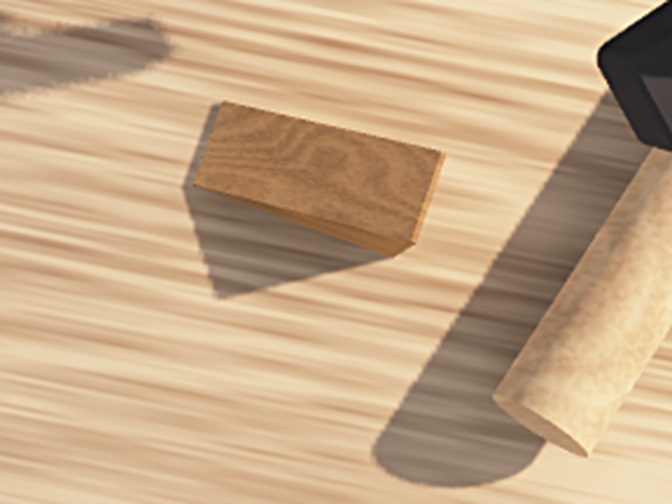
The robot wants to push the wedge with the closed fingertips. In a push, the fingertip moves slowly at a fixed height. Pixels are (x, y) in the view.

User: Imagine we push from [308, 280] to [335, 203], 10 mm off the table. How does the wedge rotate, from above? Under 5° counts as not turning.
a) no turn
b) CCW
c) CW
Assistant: a

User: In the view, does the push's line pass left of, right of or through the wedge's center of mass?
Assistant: Through it

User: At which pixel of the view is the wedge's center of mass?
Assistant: [342, 183]

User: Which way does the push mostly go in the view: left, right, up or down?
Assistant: up
